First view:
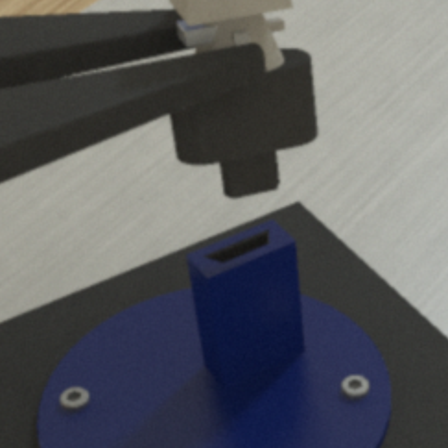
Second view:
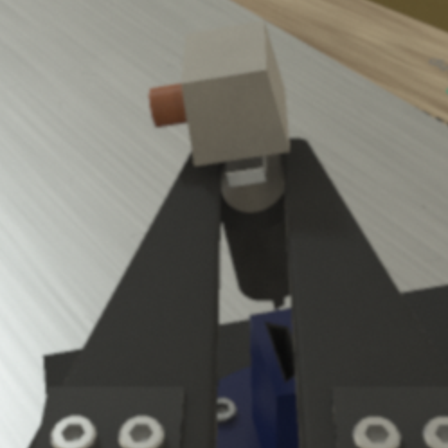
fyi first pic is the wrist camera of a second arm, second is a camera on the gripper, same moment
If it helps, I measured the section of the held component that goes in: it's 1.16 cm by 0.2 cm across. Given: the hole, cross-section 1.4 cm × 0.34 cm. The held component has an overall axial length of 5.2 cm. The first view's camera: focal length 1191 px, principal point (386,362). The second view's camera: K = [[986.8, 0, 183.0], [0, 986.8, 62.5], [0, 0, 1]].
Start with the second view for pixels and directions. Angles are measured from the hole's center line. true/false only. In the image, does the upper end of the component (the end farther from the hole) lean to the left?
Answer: true
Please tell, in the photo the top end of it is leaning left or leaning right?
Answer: left
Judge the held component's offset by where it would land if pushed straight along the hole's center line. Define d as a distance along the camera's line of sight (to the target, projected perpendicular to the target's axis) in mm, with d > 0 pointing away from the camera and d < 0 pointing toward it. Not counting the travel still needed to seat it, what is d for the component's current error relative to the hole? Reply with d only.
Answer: 4
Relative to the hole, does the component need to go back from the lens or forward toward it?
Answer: Forward toward the lens, 4 mm.
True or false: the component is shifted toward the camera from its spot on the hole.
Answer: False
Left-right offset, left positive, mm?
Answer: 1 mm
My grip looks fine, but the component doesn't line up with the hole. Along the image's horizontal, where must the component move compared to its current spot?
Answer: To the right of it.
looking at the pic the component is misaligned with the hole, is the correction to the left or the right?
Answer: to the right
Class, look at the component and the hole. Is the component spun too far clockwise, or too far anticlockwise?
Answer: clockwise
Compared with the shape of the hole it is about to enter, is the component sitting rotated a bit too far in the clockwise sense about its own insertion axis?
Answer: Yes
